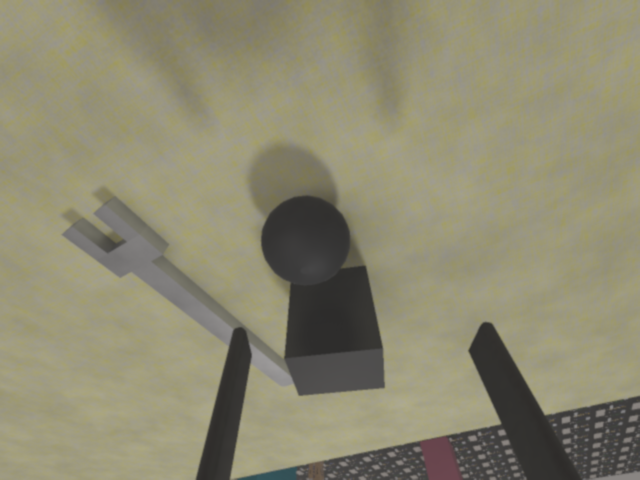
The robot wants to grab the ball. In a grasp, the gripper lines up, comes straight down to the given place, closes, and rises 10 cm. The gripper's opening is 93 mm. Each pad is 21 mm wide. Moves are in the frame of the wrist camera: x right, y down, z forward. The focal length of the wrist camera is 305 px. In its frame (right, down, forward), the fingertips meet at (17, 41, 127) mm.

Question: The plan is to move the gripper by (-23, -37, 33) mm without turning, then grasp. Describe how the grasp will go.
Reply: It slips out of the fingers as they lift.

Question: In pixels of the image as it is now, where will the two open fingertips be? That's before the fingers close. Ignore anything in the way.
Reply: (219, 248) and (397, 245)

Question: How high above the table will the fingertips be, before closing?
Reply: 49 mm
